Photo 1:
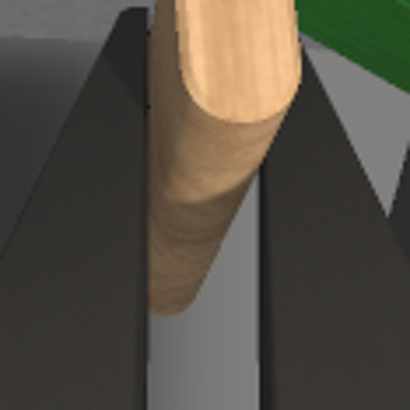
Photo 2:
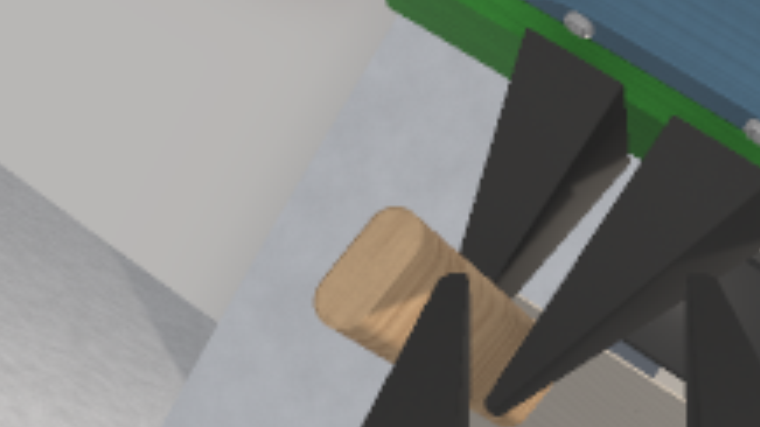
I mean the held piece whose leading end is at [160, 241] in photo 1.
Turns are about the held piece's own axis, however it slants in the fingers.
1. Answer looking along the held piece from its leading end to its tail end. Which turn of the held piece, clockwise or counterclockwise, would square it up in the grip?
Counterclockwise

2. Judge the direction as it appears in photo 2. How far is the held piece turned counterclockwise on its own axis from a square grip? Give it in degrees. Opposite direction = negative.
-5

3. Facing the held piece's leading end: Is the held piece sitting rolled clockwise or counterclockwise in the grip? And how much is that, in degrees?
Clockwise, 5°

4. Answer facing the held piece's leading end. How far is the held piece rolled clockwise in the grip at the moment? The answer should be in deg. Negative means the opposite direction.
5
